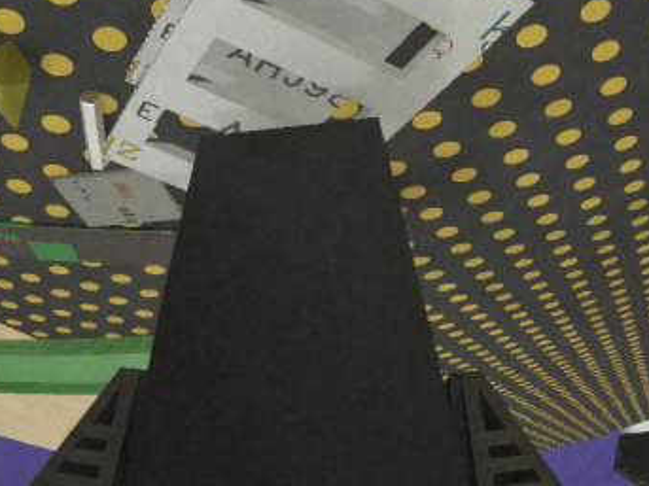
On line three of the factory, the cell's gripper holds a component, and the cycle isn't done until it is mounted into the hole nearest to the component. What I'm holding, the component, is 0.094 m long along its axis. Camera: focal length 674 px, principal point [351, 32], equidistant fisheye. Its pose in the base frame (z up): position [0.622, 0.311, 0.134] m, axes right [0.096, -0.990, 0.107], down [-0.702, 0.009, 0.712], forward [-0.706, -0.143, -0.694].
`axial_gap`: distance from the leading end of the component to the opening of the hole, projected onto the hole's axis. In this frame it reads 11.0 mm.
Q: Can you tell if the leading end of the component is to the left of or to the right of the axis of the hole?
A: right
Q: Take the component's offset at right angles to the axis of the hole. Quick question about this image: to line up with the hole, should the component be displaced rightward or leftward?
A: It should be displaced leftward.
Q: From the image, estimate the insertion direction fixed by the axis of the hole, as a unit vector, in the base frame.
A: [-0.07, -0.12, -0.99]
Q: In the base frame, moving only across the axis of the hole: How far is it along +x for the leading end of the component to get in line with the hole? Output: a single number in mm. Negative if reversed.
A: +7.1
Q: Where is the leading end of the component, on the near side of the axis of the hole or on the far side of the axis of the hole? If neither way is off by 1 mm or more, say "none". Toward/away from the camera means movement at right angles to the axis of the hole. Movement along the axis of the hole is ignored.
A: far side
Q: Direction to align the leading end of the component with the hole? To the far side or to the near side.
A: near side
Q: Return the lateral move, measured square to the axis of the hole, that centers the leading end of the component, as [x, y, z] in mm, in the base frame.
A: [7.1, 4.1, -1.0]
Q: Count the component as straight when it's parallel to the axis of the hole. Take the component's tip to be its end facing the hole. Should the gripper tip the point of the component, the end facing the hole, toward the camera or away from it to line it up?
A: Toward the camera
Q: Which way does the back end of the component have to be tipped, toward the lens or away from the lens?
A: Away from the lens
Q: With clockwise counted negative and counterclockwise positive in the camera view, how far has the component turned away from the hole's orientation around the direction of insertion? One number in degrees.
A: +38°
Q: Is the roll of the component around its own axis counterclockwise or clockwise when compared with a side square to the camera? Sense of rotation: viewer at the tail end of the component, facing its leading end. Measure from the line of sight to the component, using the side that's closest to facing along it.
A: counterclockwise
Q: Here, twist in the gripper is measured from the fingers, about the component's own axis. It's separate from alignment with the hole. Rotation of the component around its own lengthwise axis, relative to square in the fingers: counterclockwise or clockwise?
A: counterclockwise
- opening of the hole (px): [279, 96]
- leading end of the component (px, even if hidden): [293, 154]
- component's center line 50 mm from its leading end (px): [294, 308]
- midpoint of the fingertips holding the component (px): [300, 391]
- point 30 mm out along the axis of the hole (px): [267, 204]
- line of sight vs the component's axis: 31 deg
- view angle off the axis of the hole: 47 deg
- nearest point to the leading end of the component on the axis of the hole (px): [275, 132]
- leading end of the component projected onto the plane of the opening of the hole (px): [296, 118]
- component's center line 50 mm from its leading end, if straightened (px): [277, 363]
